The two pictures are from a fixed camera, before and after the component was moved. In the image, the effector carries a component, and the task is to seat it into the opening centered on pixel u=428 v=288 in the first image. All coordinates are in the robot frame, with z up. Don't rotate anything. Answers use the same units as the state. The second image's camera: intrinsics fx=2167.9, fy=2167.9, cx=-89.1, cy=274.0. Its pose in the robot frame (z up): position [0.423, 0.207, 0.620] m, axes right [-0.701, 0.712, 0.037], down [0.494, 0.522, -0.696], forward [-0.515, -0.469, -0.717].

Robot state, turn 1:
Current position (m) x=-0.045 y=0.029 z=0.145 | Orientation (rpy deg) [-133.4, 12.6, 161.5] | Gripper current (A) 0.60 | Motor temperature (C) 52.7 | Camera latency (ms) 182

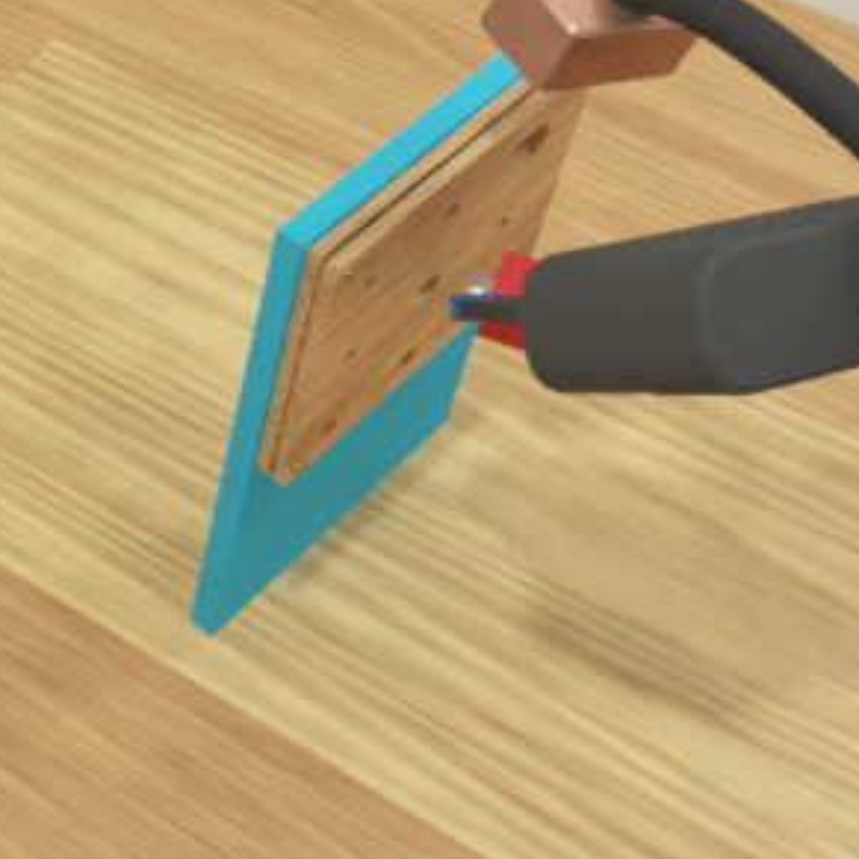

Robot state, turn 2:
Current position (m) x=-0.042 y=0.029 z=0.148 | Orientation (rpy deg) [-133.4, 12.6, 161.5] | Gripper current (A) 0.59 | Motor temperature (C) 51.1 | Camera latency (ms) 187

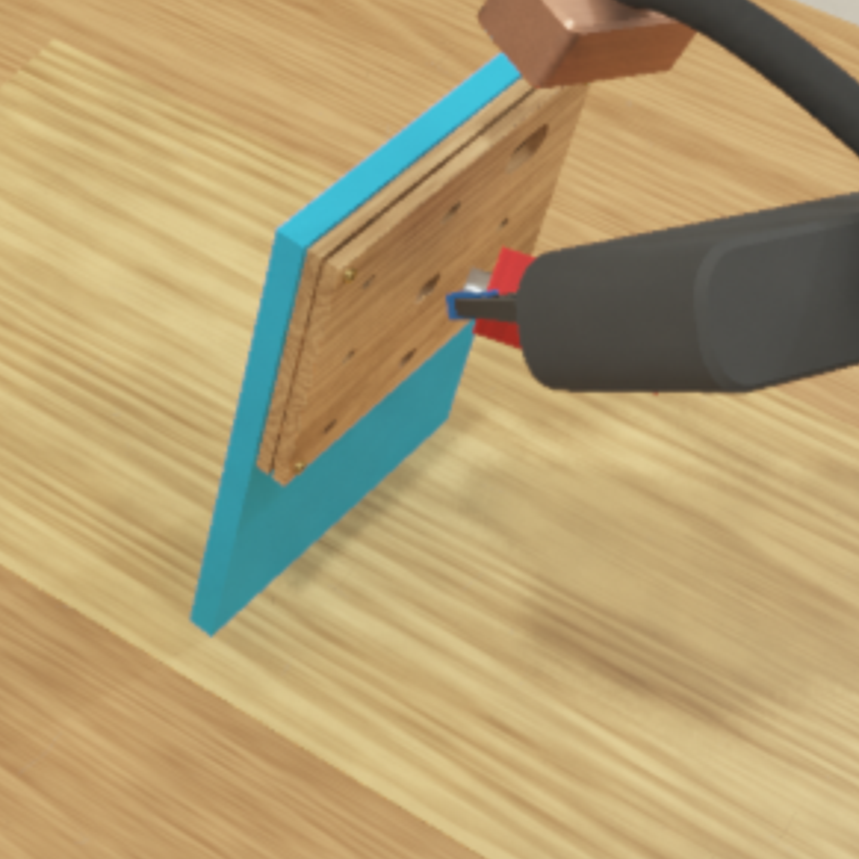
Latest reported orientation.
[-133.4, 12.6, 161.5]
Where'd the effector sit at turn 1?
x=-0.045 y=0.029 z=0.145
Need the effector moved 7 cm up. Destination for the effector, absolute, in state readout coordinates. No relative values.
x=-0.042 y=0.029 z=0.218
